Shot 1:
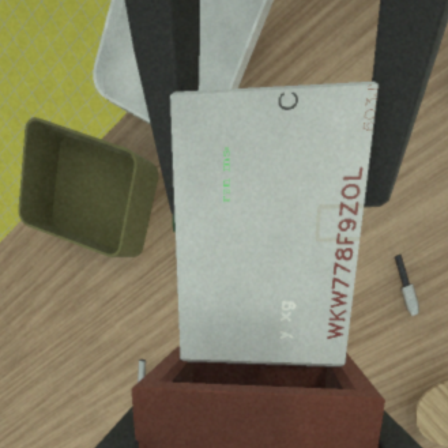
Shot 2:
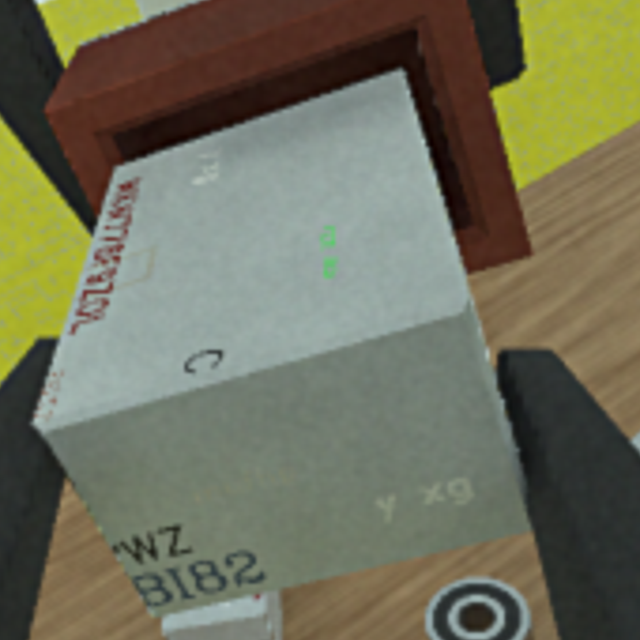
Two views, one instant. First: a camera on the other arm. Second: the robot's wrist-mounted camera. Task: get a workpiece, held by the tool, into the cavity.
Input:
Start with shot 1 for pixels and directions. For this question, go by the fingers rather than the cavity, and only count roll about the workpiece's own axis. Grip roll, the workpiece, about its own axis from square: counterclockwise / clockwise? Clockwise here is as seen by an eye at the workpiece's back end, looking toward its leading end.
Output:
Counterclockwise

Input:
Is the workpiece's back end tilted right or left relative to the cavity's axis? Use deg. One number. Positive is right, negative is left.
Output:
0
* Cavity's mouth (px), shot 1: (256, 366)
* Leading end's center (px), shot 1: (261, 351)
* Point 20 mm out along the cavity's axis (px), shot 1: (259, 302)
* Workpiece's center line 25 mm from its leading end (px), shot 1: (265, 268)
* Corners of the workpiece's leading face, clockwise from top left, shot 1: (202, 340), (325, 343), (340, 366), (184, 361)
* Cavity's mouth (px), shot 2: (295, 186)
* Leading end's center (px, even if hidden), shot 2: (288, 205)
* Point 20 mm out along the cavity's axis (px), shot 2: (297, 247)
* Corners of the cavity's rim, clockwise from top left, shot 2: (109, 139), (417, 31), (476, 231), (194, 317)
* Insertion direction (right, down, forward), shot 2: [0.05, -0.53, 0.84]
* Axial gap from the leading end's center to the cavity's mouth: 4.8 mm
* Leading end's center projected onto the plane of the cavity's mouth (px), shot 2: (288, 191)
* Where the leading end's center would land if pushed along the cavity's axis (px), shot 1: (261, 366)
